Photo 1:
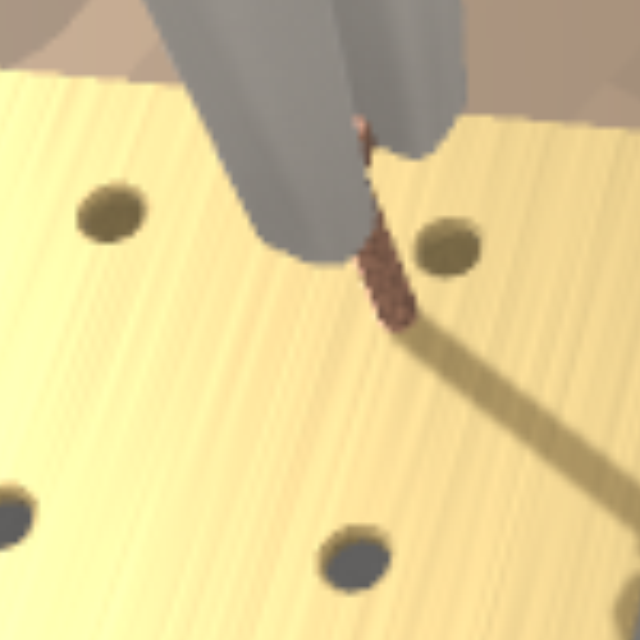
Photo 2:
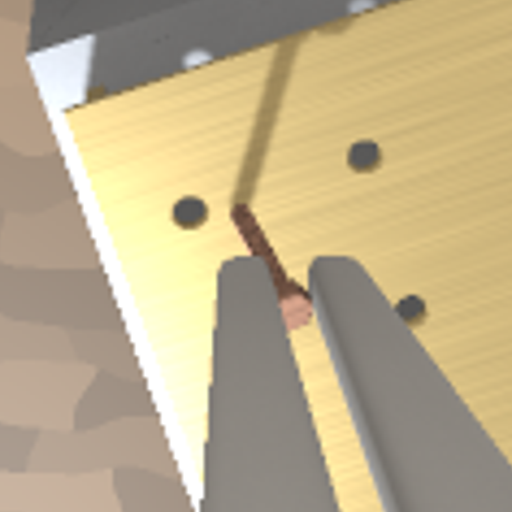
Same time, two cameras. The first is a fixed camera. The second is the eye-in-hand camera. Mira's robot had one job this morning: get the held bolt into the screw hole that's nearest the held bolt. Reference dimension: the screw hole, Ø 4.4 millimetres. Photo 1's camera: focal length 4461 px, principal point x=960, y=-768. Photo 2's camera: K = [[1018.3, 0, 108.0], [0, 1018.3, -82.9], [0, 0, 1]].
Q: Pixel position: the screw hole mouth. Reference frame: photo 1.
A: x=449, y=247

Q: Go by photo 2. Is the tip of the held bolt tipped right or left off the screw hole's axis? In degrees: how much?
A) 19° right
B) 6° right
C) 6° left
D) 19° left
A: C

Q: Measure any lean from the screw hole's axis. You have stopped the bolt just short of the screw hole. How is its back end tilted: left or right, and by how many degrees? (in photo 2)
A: Right, 6°

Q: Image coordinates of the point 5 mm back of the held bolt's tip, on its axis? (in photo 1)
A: x=384, y=278

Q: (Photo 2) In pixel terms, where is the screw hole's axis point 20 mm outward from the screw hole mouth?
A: x=209, y=296

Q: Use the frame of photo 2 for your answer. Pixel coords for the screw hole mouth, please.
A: x=190, y=212

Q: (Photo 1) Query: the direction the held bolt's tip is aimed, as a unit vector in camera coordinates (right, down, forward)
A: [0.11, 0.68, 0.72]

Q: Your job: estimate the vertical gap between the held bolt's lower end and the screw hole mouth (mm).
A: 1 mm

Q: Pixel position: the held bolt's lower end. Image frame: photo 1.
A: x=398, y=315

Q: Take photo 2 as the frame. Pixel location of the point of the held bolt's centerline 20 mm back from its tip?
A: x=284, y=295

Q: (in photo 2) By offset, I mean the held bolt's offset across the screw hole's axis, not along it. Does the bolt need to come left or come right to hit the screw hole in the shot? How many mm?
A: Left, 7 mm

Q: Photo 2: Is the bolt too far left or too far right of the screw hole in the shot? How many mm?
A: Right, 7 mm

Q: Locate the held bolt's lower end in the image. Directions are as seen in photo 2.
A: x=240, y=212

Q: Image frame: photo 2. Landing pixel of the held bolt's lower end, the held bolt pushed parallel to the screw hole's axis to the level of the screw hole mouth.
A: x=239, y=210

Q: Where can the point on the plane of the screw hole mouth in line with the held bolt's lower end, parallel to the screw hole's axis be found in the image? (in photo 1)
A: x=400, y=321

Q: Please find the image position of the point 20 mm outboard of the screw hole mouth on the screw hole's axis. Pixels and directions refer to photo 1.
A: x=408, y=71
